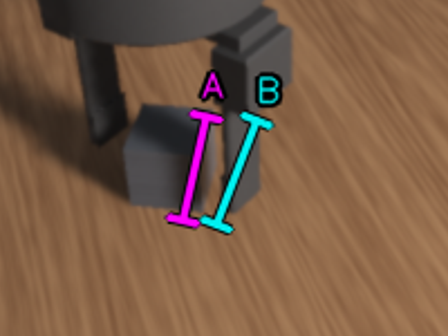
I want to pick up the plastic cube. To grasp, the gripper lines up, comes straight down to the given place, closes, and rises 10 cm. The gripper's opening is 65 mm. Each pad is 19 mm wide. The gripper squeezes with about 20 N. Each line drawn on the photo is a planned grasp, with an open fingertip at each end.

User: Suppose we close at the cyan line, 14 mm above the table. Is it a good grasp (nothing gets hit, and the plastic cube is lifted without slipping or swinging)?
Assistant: No.
